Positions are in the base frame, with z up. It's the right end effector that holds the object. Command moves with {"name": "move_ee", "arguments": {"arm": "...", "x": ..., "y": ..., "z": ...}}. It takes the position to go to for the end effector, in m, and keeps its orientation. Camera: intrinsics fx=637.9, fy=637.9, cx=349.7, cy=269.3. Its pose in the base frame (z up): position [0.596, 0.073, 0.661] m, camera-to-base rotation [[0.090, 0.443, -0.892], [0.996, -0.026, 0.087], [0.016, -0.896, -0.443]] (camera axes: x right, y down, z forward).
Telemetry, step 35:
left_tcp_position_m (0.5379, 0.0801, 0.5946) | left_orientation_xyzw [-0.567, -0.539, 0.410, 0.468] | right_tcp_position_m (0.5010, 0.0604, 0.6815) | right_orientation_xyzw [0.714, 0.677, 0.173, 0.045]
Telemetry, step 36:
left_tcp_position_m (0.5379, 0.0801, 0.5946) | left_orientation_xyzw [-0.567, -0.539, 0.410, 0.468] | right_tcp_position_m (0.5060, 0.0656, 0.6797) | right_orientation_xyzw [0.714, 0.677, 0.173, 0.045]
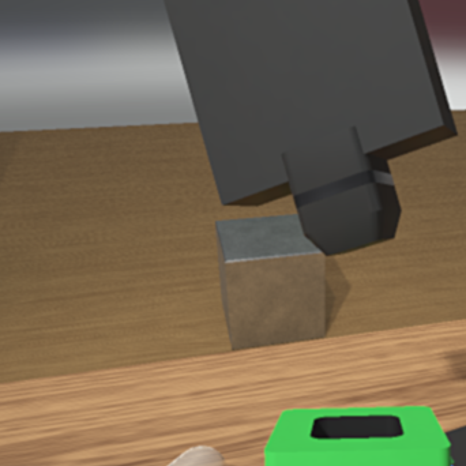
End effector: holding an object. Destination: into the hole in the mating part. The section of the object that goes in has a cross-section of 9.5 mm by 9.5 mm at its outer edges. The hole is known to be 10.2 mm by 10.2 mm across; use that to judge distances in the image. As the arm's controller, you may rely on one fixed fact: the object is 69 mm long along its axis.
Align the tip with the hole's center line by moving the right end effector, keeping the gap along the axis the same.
{"name": "move_ee", "arguments": {"arm": "right", "x": 0.5048, "y": 0.0647, "z": 0.6791}}
